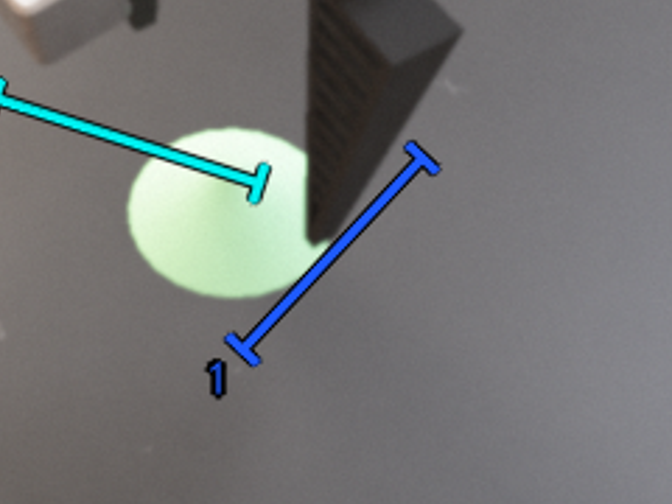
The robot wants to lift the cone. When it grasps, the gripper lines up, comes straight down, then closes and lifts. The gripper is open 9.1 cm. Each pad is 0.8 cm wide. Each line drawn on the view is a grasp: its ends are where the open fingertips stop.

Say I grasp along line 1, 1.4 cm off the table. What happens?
The fingers miss it, and close on air.
